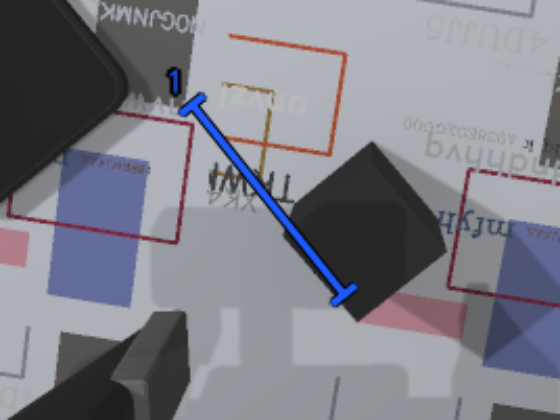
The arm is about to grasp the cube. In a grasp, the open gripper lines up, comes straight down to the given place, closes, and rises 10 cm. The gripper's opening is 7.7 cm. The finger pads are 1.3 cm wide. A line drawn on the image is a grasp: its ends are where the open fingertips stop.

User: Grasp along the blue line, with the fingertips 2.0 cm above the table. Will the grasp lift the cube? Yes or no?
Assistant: No
